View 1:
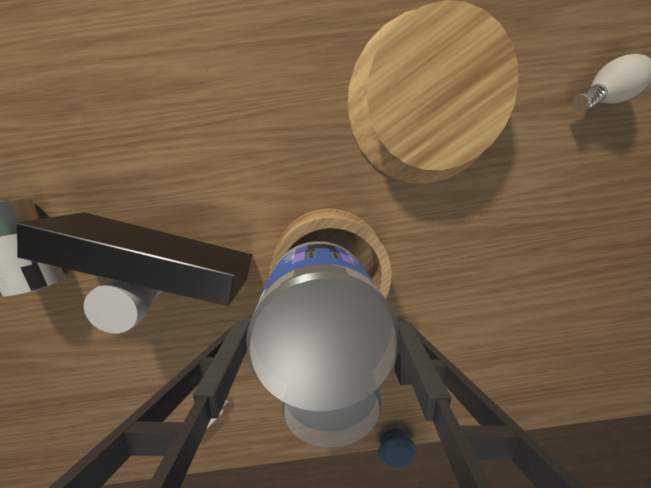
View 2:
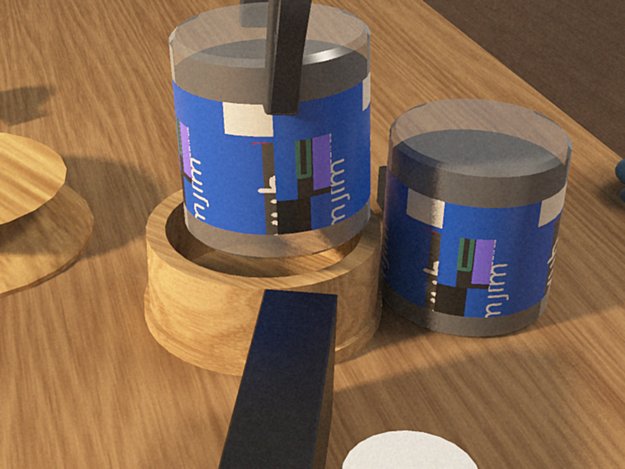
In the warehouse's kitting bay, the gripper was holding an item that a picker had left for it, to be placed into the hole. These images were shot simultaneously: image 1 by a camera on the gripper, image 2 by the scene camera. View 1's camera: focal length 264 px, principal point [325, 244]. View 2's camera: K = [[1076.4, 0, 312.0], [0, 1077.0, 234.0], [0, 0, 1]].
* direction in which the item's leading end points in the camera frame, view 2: [0.03, 0.88, 0.47]
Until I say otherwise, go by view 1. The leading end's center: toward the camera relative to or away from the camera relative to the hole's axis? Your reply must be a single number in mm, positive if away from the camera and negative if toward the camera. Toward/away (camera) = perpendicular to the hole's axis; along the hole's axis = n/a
3
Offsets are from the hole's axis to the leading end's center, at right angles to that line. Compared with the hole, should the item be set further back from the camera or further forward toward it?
Further forward
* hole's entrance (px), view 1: [330, 278]
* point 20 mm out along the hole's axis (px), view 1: [332, 290]
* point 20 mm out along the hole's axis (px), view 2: [264, 174]
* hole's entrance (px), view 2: [264, 225]
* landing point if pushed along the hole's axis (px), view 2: [277, 237]
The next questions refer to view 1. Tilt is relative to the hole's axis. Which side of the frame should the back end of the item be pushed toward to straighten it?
Left
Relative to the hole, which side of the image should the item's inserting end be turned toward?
Right
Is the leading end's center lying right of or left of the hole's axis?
left
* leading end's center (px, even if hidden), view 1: [318, 288]
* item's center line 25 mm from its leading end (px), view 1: [320, 304]
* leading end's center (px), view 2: [278, 217]
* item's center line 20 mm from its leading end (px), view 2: [275, 163]
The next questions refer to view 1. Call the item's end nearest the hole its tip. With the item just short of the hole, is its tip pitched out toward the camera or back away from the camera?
Back away from the camera
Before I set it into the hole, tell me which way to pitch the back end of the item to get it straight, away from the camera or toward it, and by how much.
Away from the camera by 3°
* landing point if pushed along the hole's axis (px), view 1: [318, 283]
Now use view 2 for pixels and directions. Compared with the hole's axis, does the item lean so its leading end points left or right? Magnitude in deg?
3° right
